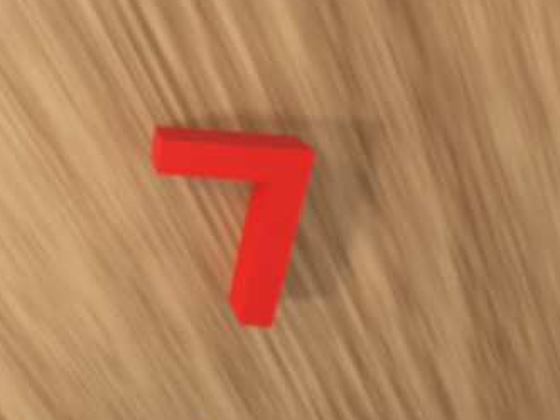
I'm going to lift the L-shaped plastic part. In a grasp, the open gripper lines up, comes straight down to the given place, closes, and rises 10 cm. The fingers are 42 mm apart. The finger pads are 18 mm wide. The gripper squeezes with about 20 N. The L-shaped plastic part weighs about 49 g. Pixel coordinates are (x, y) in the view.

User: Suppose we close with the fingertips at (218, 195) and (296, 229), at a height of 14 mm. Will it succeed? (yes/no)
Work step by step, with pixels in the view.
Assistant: Way in: clear.
The fingers overlap it by 11 mm from their tips.
Width at the pads: 20 mm
Once gripped, the pads press on it head-on.
Weight: about 49 g
Center of mass: (247, 205), 13 mm horizontally from the middle of where it's gripped
The pads can hold that.
Answer: yes
